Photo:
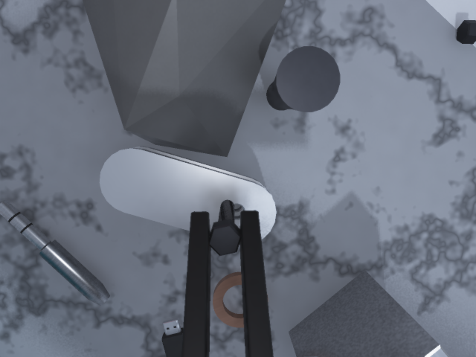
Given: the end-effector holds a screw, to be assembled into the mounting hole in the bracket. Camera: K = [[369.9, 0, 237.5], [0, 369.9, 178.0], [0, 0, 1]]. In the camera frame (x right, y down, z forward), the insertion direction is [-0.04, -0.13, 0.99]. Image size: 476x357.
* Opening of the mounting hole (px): [236, 211]
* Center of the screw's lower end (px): [227, 206]
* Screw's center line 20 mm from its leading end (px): [226, 219]
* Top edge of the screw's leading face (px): [227, 199]
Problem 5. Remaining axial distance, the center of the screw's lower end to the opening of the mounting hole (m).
Hard to tell from nearly end-on: roughly 0.0000 to 0.0060 m. A side view would help.
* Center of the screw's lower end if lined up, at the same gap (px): [236, 212]
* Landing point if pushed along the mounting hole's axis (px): [227, 205]
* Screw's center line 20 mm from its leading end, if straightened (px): [228, 217]
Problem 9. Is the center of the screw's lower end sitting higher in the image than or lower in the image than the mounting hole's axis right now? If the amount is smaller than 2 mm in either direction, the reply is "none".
Higher
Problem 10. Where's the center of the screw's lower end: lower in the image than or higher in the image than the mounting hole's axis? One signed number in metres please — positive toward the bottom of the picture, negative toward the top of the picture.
-0.0028
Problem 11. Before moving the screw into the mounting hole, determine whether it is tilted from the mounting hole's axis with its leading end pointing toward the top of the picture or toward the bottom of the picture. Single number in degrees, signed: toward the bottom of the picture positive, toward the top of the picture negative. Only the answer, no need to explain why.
-1
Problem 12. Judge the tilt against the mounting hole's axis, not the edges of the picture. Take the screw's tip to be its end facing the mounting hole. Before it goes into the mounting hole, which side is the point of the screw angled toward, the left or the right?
It's angled toward the right.
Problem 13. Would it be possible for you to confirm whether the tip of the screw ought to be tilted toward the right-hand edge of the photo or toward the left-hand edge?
It ought to be tilted toward the left-hand edge.
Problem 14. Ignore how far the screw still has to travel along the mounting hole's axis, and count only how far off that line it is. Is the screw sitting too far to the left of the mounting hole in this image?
Yes
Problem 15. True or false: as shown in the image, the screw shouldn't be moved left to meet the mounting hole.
True
